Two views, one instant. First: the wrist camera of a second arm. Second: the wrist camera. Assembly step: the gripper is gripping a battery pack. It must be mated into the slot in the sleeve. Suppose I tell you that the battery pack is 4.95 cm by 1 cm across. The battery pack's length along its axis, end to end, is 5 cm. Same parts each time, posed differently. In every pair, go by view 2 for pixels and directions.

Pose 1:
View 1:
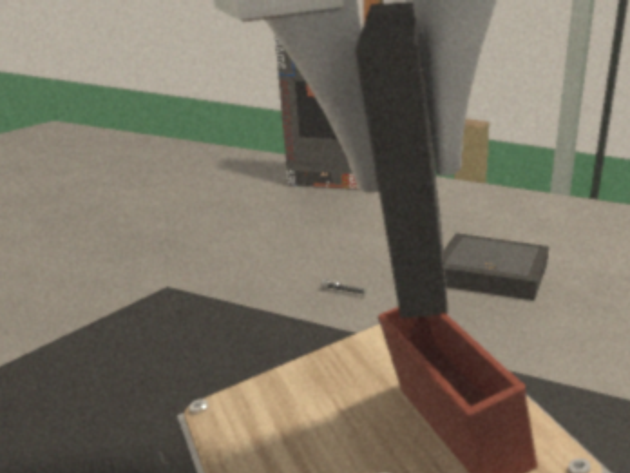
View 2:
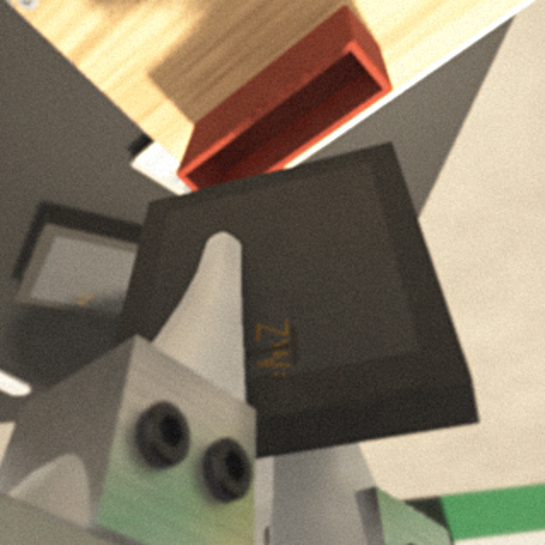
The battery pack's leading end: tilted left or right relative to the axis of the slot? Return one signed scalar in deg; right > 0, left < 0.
-5
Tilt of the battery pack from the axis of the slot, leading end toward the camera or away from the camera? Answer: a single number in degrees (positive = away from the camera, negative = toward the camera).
-4
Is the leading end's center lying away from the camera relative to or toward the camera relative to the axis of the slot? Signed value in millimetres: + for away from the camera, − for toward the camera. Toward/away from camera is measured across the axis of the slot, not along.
-0.1
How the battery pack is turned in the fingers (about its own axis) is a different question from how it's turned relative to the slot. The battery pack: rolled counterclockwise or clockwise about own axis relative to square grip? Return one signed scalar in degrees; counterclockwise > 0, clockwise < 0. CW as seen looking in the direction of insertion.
-24
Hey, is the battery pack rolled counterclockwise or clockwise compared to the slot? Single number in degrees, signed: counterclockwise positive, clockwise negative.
-24
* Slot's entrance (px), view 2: (278, 135)
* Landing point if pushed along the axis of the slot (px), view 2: (278, 134)
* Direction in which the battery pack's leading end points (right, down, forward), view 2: [0.00, -0.56, 0.83]
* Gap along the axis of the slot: 23.3 mm

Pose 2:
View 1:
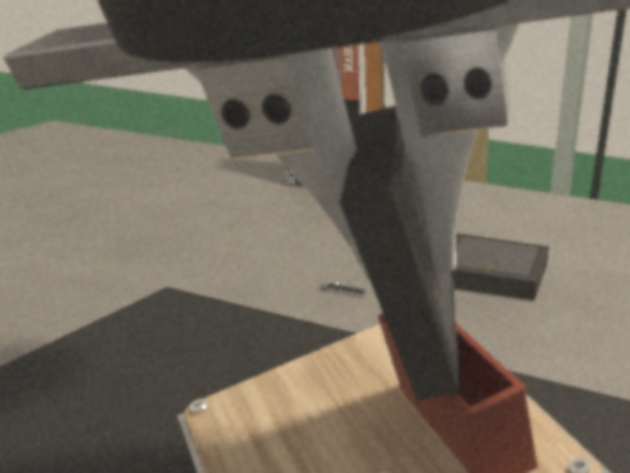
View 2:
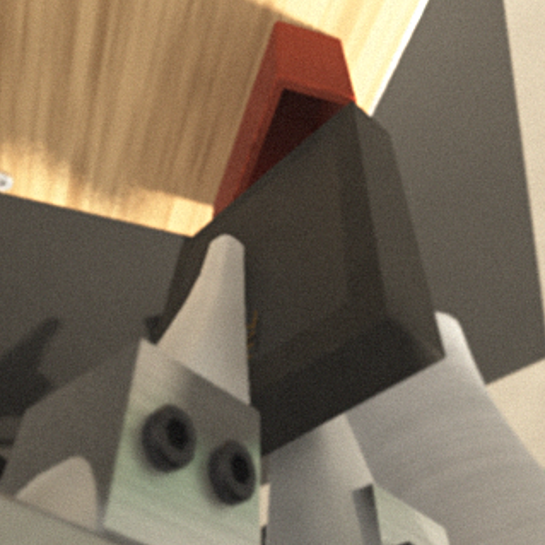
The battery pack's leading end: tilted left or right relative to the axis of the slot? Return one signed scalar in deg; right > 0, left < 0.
3
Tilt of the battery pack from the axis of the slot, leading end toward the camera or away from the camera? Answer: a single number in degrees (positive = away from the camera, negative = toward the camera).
2
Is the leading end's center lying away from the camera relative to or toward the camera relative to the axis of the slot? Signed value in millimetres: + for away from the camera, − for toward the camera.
-3.2
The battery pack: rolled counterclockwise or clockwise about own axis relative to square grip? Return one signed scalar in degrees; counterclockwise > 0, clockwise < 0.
6
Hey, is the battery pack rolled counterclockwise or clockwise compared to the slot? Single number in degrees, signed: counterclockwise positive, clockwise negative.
-26
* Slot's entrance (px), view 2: (271, 201)
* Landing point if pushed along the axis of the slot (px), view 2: (277, 189)
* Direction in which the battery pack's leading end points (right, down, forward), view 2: [0.06, -0.52, 0.85]
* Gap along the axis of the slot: 1.1 mm

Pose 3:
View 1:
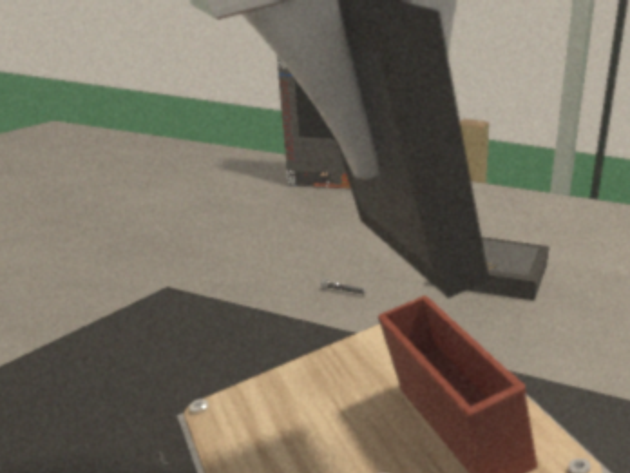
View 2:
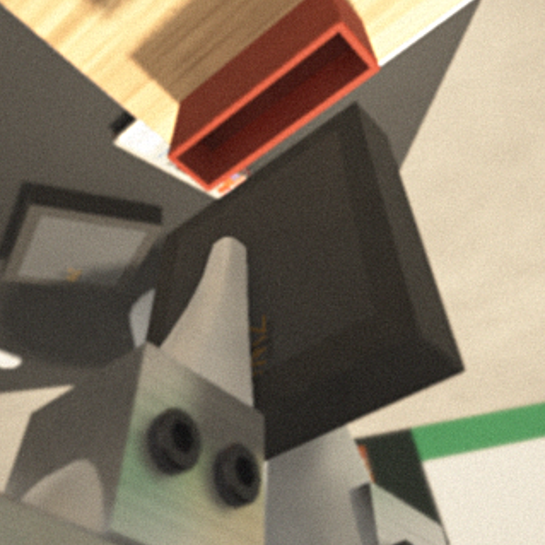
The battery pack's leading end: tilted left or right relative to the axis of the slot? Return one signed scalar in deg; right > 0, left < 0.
0
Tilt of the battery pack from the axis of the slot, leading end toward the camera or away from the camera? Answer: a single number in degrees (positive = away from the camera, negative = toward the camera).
0
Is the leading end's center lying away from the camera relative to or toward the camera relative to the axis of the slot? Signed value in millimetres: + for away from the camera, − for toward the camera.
0.0
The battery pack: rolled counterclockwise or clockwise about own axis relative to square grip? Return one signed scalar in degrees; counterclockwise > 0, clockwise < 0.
0
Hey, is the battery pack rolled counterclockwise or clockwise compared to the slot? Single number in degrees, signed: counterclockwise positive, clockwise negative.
0
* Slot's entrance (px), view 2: (267, 115)
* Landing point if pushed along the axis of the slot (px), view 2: (267, 115)
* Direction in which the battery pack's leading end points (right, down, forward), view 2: [0.00, -0.56, 0.83]
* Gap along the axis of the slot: 27.3 mm

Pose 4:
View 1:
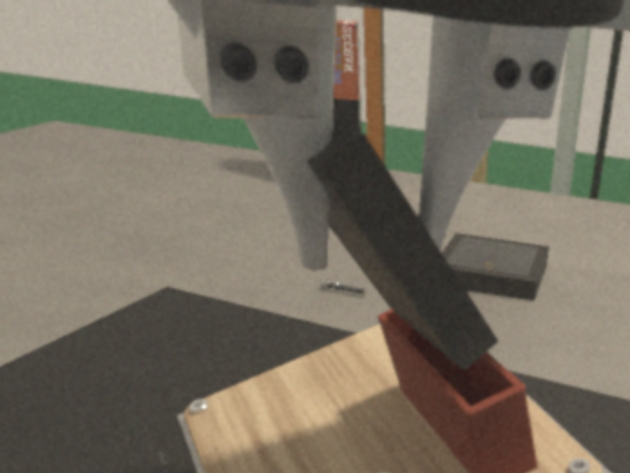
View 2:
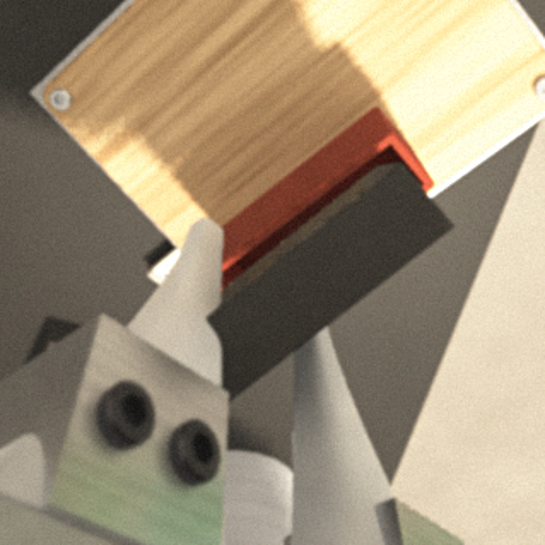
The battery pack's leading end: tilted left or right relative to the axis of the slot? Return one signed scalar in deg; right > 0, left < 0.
3
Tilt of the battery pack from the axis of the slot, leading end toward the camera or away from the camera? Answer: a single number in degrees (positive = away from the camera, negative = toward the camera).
19
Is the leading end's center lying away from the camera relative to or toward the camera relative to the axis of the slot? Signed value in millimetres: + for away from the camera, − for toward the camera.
1.5
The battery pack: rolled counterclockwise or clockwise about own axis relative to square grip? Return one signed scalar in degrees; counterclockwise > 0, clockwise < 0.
-6
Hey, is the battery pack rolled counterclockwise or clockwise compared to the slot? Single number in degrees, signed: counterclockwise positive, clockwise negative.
0
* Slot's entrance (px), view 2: (314, 233)
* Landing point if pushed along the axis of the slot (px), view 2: (299, 239)
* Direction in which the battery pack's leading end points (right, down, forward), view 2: [0.14, 0.05, 0.99]
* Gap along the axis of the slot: 9.4 mm

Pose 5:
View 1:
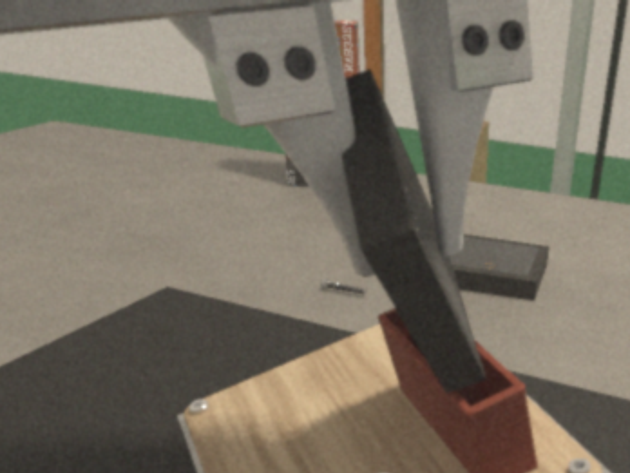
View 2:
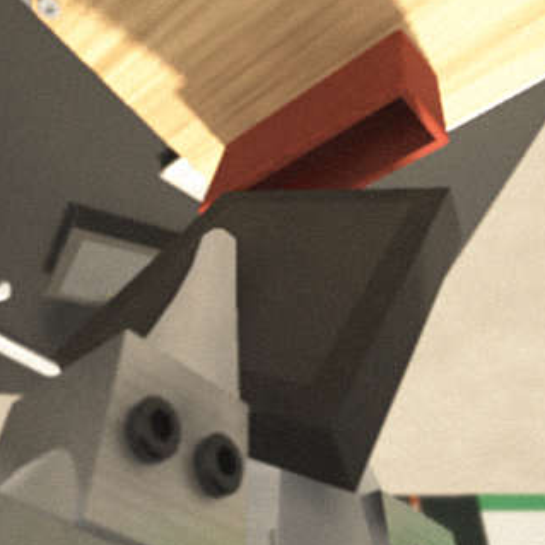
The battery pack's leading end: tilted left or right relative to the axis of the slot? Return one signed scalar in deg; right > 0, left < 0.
20
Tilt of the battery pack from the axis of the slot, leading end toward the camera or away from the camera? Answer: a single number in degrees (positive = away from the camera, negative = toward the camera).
0
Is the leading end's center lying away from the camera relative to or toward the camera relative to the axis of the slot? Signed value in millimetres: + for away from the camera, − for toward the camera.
0.6
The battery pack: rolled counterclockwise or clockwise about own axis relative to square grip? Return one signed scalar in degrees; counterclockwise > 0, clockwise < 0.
-15
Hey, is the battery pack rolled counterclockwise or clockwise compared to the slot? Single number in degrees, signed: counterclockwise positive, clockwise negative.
-19
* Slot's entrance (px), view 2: (312, 179)
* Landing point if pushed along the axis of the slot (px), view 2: (333, 184)
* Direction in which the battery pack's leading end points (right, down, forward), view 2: [0.50, -0.46, 0.74]
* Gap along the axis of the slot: 8.3 mm
